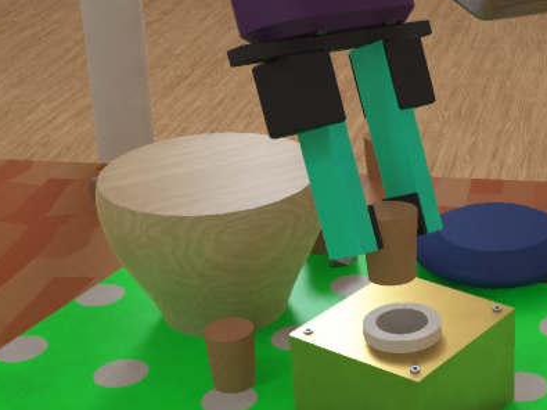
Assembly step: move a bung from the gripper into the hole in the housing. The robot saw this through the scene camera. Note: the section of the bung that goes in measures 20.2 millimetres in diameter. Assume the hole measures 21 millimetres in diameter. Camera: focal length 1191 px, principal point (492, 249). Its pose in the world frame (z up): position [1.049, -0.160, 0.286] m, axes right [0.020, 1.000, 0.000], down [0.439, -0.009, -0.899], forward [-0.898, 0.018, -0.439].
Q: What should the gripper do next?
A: Swing the bung's tail end 4 deg to the near side, pivoting on its leading end. Shift the bung 3.2 mm right and 6.7 mm to the far side. Then guide it straight in.
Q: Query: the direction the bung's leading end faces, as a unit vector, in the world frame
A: [0.08, 0.01, -1.00]
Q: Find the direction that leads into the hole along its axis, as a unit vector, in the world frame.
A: [0.00, 0.00, -1.00]
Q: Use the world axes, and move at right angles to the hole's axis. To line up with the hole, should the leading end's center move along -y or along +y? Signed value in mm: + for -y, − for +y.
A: -2.7
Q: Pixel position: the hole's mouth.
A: (401, 321)
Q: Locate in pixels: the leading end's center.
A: (392, 276)
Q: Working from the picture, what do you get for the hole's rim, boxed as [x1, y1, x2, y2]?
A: [375, 308, 428, 334]
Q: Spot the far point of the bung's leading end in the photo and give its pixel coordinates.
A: (391, 267)
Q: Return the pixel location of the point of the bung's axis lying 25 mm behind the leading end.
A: (389, 215)
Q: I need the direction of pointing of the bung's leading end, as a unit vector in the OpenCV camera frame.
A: [0.01, 0.93, 0.37]
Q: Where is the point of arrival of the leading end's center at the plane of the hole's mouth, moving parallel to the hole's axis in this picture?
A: (394, 329)
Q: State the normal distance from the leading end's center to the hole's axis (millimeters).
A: 7.5 mm
